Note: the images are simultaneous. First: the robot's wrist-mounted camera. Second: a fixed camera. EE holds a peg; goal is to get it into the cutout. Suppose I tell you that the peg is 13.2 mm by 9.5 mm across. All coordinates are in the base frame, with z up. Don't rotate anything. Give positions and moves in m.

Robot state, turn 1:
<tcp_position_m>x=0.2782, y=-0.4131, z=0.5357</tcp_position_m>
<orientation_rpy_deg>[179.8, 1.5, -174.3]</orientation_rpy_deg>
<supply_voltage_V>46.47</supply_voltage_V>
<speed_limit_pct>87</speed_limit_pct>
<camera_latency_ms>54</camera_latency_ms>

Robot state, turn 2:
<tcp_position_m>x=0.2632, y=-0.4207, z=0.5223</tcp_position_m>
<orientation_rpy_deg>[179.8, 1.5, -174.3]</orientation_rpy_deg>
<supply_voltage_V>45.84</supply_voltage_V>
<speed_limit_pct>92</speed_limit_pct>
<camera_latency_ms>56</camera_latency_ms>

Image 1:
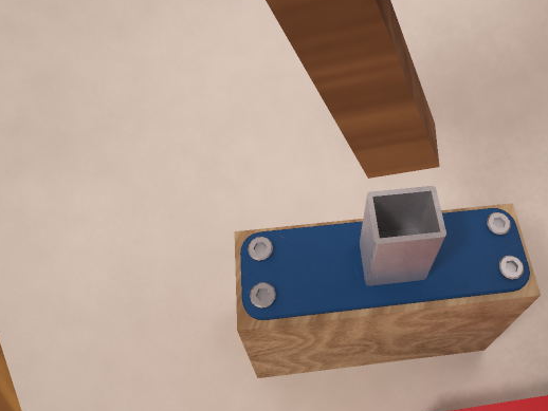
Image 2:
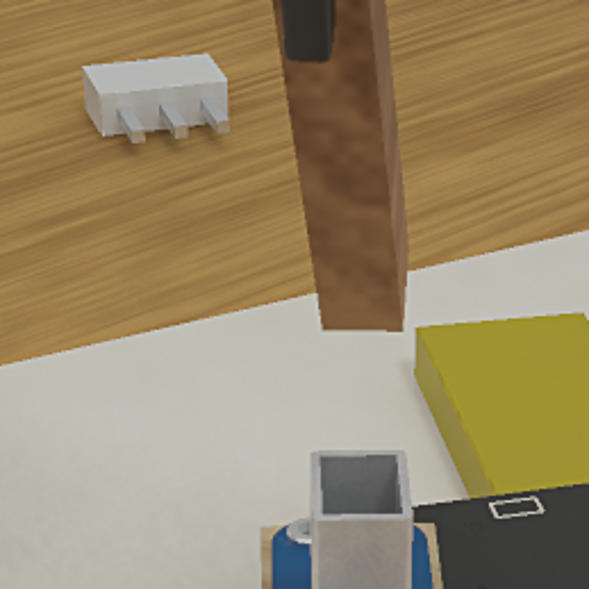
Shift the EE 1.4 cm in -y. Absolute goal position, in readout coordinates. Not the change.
x=0.2632, y=-0.4347, z=0.5223
